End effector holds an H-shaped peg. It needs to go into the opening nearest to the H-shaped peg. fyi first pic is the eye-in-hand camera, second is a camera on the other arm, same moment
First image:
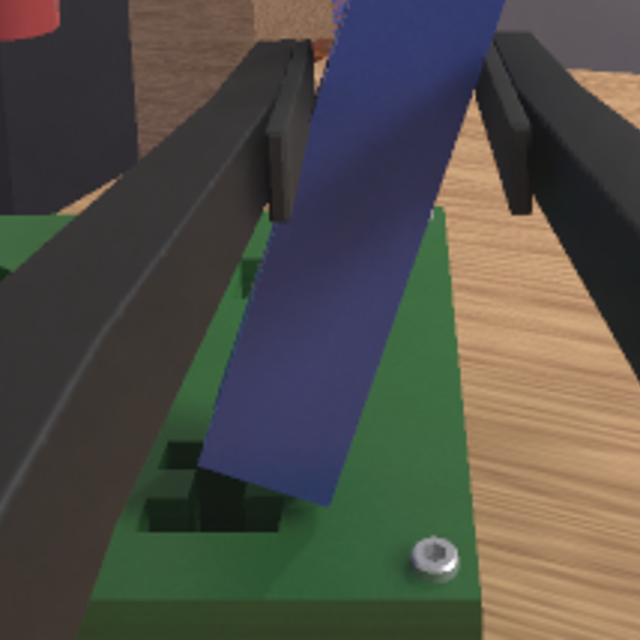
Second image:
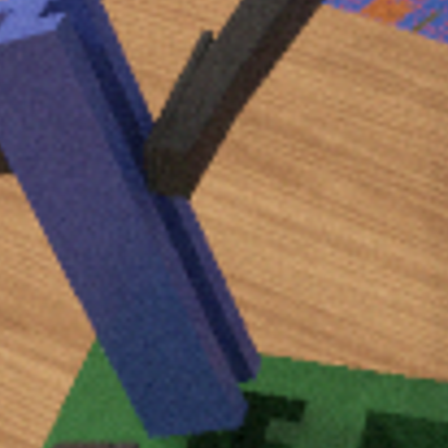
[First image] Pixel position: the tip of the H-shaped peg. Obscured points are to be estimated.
(270, 443)

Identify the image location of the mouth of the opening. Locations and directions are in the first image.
(219, 483)

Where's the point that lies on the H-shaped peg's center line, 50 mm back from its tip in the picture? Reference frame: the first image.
(379, 121)

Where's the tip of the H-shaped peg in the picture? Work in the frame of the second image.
(206, 399)

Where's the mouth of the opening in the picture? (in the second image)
(246, 425)

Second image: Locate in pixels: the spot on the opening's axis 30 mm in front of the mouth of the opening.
(246, 300)

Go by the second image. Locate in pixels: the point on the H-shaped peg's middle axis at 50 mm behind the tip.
(101, 180)

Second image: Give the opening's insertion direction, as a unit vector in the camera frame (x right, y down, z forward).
[-0.05, 0.80, 0.60]

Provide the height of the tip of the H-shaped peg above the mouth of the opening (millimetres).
5.6 mm

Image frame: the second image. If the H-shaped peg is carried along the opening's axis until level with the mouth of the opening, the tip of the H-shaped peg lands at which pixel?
(206, 421)

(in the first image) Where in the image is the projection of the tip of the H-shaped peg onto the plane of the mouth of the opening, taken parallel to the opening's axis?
(272, 480)

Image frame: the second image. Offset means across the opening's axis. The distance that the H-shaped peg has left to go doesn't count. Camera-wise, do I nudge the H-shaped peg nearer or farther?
nearer

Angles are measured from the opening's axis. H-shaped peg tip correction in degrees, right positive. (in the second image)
-20

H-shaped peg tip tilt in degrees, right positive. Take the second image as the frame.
20

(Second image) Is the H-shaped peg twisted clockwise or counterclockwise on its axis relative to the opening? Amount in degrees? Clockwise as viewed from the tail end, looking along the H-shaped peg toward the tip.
counterclockwise, 1°

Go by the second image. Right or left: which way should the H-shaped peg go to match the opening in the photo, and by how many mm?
Right, 7.5 mm

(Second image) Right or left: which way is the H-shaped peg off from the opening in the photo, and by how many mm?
Left, 7.5 mm

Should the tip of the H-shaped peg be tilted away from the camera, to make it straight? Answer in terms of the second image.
Yes

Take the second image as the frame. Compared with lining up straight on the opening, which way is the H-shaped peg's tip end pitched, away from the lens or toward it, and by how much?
Toward the lens, 4°

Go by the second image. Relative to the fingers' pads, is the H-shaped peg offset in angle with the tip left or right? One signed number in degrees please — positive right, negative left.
+20
